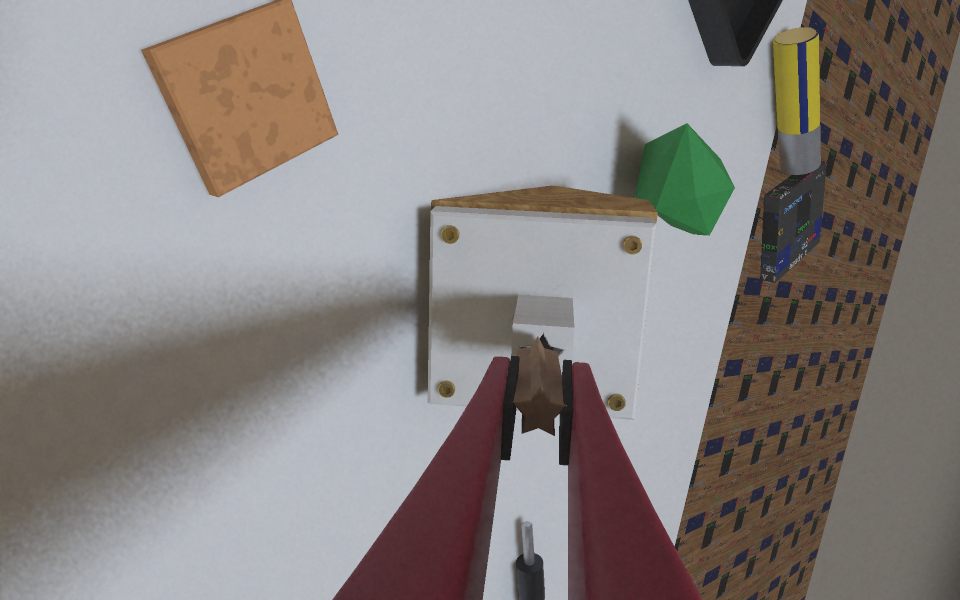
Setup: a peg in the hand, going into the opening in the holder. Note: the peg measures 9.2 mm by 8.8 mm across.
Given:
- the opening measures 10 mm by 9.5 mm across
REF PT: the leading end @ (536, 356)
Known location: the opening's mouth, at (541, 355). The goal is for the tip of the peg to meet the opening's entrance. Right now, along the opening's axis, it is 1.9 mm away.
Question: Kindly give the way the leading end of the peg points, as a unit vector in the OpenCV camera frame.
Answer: [0.07, -0.14, 0.99]
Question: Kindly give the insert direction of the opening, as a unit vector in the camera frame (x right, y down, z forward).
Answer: [0.11, -0.29, 0.95]
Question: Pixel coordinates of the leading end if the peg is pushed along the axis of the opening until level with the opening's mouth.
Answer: (536, 353)
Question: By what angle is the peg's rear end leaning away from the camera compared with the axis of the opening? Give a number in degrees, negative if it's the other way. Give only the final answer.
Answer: -9
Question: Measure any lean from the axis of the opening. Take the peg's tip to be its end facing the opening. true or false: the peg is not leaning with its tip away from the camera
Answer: false
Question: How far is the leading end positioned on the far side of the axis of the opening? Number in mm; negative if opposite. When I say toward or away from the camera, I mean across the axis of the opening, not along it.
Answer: -0.3
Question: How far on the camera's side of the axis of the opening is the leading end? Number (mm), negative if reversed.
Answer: 0.3
